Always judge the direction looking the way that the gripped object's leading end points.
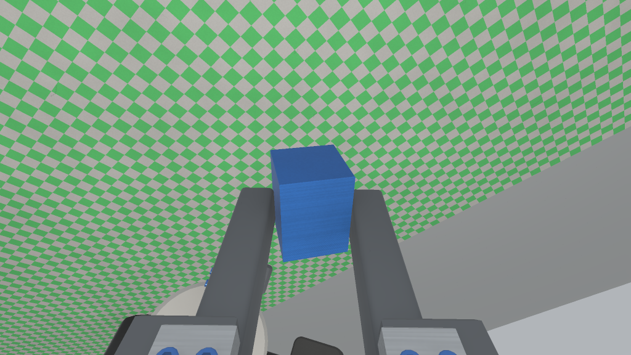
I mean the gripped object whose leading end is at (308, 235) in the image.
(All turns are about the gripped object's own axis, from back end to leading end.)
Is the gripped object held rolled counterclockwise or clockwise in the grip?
Counterclockwise
